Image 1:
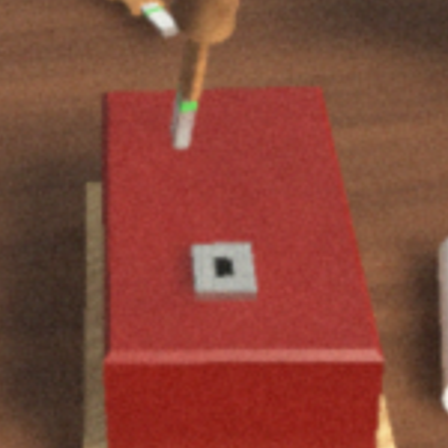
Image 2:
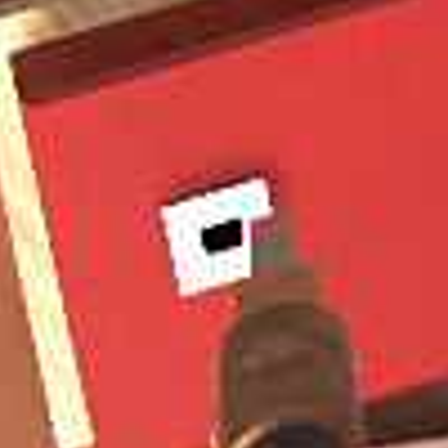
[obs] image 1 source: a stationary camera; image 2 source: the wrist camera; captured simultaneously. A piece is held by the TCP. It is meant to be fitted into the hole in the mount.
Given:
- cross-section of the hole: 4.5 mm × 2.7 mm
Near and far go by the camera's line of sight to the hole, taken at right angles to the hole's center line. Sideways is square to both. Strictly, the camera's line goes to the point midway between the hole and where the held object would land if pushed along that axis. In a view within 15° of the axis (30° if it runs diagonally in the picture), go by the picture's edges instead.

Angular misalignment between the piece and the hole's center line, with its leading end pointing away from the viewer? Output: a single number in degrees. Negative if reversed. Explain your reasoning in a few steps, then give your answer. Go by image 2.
Leading end at [272, 225]
30 mm back along its center line: [286, 408]
If it were straight, that would be at [338, 336]
The difference has a component of 34.1 px away from the viewer
At about 13.66 px/mm, that's 34.1 / 13.66 = 2.5 mm
Its tail end leans asin(2.5 / 30) = 5° that way, so its leading end points toward the viewer
Final answer: -5

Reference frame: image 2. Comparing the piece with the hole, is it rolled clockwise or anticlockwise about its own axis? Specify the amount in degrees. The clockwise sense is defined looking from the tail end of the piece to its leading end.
3° anticlockwise

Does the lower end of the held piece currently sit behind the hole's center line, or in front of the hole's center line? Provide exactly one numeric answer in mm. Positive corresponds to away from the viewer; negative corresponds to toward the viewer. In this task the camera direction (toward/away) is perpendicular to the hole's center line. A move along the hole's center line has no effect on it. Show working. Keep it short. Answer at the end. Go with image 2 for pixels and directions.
Image 2: leading end at [272, 225], hole at [223, 236]
Image 1: leading end at [179, 138], hole at [223, 266]
Let g be the gap along the axis, d the offset away from image 2's camera, and s the offset to the right in image 2
s ≈ 4.3 mm
In image 2 it looks 1.3 mm out along the axis: 0.3 g + 0.95 d - 0.03 s = 1.3
In image 1 it looks 17.0 mm out along the axis: 0.76 g + 0.22 d + 0.61 s = 17.0
Solving: g = 20.3 mm, d = -4.9 mm
Final answer: -4.9

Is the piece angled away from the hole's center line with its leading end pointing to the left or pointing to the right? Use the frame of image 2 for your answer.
right
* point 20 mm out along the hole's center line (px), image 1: [224, 151]
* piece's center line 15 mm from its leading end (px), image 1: [194, 56]
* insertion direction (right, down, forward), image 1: [0.09, 0.85, 0.51]
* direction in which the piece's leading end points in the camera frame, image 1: [-0.03, 0.75, 0.66]
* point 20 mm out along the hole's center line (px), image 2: [256, 301]
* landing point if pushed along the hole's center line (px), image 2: [237, 166]
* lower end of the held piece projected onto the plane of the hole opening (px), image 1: [181, 254]

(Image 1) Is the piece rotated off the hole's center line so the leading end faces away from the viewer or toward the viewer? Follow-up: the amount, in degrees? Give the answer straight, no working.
9° away

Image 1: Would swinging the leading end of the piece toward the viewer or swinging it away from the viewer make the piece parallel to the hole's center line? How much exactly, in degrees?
9° toward

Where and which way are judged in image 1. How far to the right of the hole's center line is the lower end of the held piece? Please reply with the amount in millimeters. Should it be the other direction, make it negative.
-5.9

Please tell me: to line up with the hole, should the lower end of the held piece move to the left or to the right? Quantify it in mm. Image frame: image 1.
5.9 mm right
